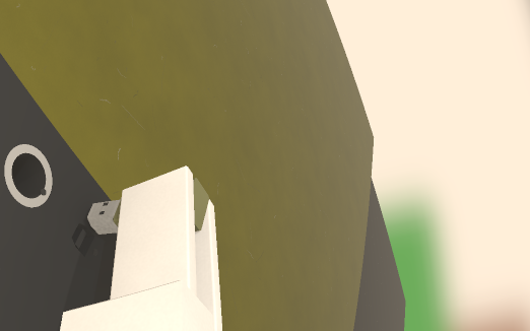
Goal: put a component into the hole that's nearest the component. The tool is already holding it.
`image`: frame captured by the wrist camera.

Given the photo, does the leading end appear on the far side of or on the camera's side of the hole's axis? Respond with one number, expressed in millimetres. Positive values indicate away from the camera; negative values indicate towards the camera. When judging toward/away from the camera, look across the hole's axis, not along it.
5.6

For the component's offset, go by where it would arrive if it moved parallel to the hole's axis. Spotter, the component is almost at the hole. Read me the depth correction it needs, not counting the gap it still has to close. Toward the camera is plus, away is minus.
+5.6 mm

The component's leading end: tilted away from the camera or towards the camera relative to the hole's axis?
towards

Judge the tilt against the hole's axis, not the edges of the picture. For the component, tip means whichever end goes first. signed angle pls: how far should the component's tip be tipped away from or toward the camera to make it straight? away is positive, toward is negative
+2°

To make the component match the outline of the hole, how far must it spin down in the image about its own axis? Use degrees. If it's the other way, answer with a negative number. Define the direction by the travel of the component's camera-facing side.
-4

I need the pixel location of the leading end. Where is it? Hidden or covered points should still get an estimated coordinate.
(95, 217)

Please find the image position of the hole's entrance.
(82, 238)

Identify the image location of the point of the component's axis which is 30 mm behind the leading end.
(177, 207)

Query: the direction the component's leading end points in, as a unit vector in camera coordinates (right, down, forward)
[-0.85, 0.22, 0.48]

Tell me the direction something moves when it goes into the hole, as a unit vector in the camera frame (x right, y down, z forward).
[-0.83, 0.25, 0.49]

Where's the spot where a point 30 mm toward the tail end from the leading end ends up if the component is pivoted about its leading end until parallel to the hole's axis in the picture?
(175, 203)

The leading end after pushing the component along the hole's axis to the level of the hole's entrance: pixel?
(91, 218)
